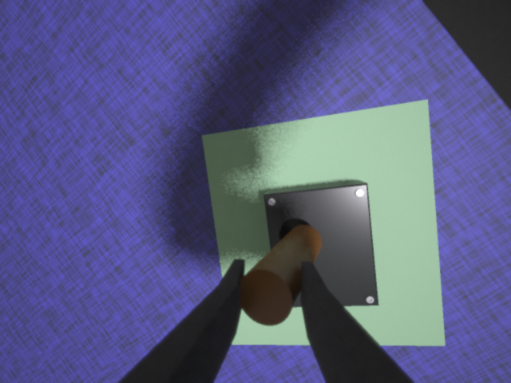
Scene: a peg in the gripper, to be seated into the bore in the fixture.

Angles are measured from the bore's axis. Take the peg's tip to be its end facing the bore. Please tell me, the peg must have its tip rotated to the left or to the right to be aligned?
To the left.

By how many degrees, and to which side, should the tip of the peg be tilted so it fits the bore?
10° to the left

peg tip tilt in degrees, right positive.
10

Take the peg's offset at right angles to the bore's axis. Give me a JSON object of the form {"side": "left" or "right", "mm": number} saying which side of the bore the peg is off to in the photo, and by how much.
{"side": "right", "mm": 6.1}

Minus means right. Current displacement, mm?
-6.1 mm
